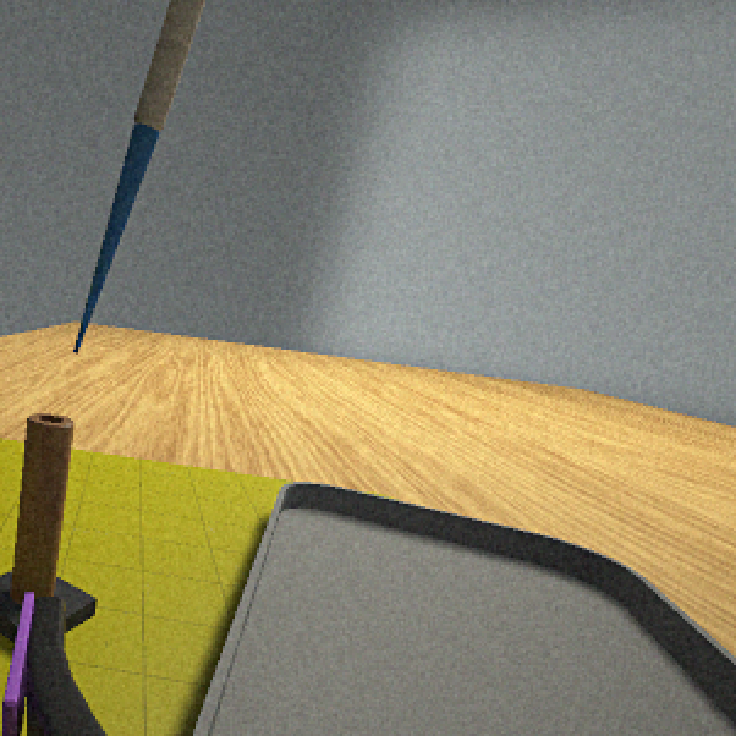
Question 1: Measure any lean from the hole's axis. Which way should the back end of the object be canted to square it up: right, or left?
It should be canted left.
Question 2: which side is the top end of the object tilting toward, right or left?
right
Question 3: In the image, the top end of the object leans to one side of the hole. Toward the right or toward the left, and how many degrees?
Toward the right, 10.9°
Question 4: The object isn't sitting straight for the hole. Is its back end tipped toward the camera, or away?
Toward
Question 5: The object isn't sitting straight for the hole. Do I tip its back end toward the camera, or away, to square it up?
Away
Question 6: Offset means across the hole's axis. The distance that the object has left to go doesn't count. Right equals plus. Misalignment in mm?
4.2 mm
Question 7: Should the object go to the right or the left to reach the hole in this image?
The left
